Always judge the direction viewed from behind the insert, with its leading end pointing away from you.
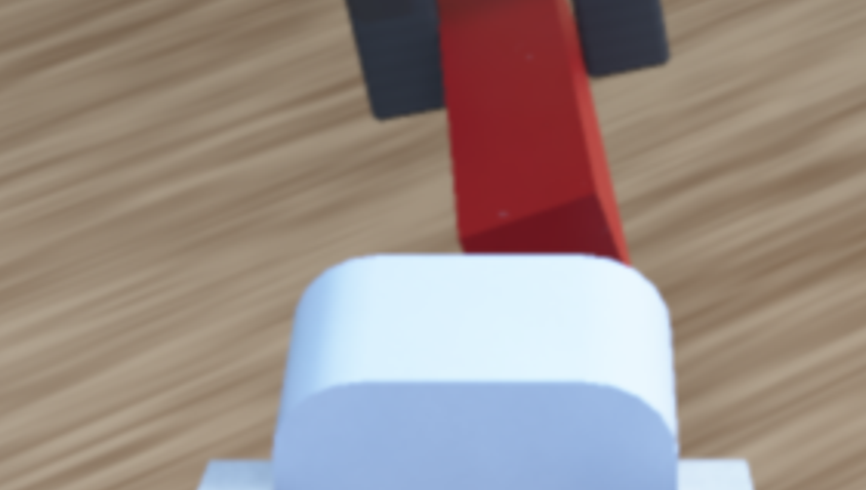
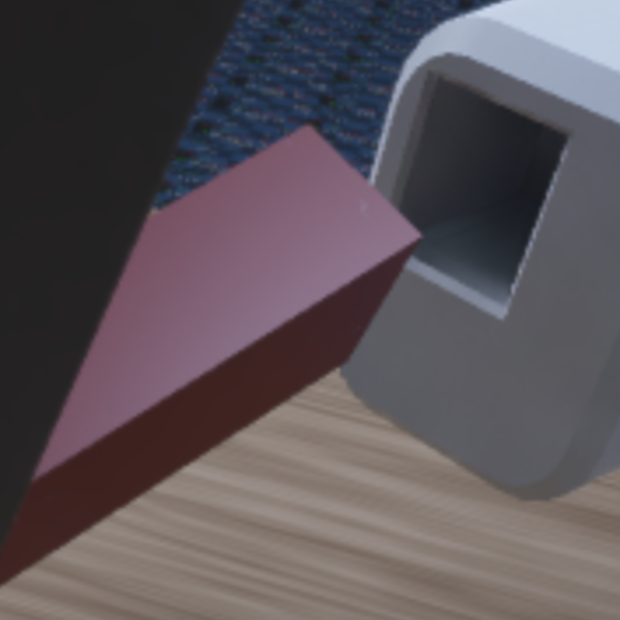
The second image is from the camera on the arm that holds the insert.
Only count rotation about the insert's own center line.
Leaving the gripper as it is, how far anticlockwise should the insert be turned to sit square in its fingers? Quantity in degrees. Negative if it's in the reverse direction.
8
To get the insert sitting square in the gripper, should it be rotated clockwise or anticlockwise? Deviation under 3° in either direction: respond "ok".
anticlockwise
